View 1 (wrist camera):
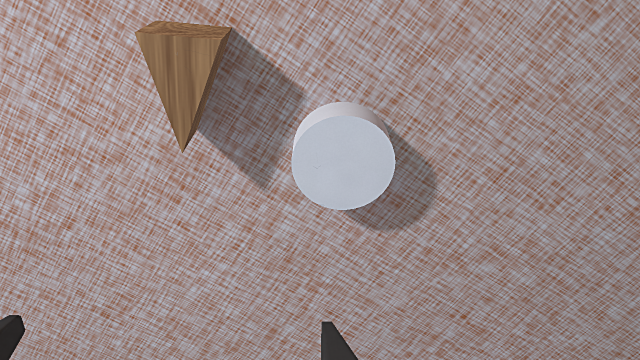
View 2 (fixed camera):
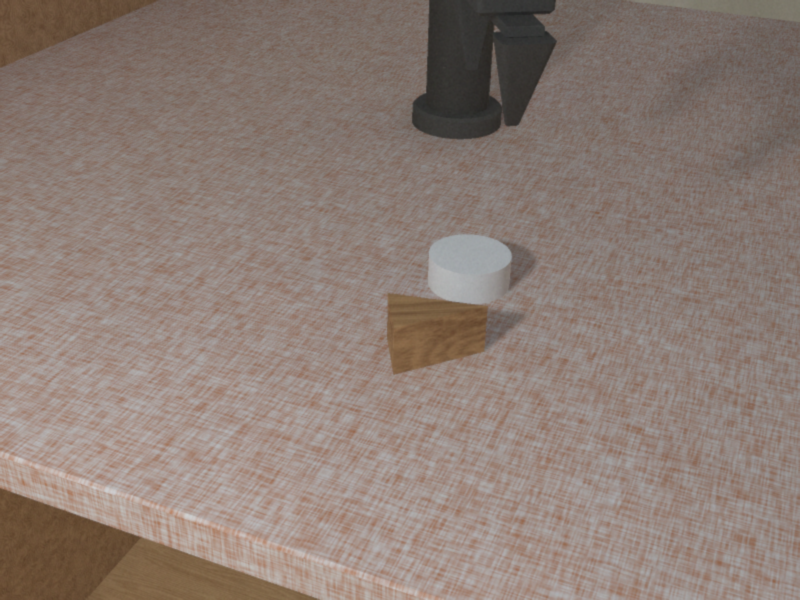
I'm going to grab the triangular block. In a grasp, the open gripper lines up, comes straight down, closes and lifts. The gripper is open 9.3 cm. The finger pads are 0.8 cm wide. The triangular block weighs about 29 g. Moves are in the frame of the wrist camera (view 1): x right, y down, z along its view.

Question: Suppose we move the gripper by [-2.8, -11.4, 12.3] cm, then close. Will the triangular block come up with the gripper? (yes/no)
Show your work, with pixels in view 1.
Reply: Open fingertips: [104, 55] and [270, 59]
Their height above the table: 0.6 cm
Way in: clear.
The fingers overlap it by 3.0 cm from their tips.
Width at the pads: 3.5 cm
Once gripped, the pads press on it about 20° from head-on.
Weight: about 29 g
Center of mass: [187, 69], 0.4 cm horizontally from the middle of where it's gripped
The pads can hold that.
Answer: yes
